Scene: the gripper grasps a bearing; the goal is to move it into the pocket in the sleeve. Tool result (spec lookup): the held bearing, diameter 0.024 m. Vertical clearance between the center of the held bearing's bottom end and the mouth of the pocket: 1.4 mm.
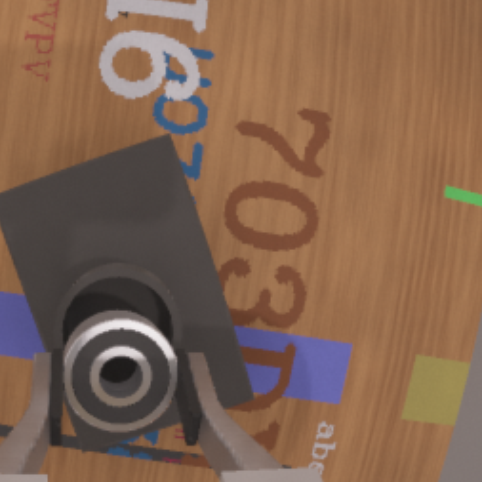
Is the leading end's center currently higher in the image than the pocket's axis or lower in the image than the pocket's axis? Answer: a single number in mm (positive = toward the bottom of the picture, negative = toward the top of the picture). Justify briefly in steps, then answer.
Leading end at (116, 363), pocket at (117, 332)
Gap along the axis ≈ 1.4 mm
Pushed straight in, it lands at (116, 361)
Its miss has a component of 29.7 px toward the bottom of the picture
Scale that way ≈ 4.38 px/mm
Offset = 29.7 / 4.38 = 6.8 mm
Final answer: 6.8
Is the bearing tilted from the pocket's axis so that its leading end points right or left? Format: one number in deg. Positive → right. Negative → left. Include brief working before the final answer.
Leading end at (116, 363)
10 mm back along its center line: (120, 374)
If it were straight, that would be at (115, 374)
The difference has a component of 5.0 px right
At about 4.83 px/mm, that's 5.0 / 4.83 = 1.0 mm
Its rear end leans asin(1.0 / 10) = 6° that way, so its leading end points left
Final answer: -6
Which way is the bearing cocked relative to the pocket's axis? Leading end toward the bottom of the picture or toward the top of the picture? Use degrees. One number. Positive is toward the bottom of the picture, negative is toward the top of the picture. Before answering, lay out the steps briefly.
Leading end at (116, 363)
10 mm back along its center line: (120, 374)
If it were straight, that would be at (115, 374)
The difference has a component of 0.1 px toward the bottom of the picture
At about 4.67 px/mm, that's 0.1 / 4.67 = 0.0 mm
Its rear end leans asin(0.0 / 10) = 0° that way
Final answer: 0
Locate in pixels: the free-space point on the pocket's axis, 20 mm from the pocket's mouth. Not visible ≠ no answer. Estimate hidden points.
(115, 351)
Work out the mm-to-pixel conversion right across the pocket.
4.5
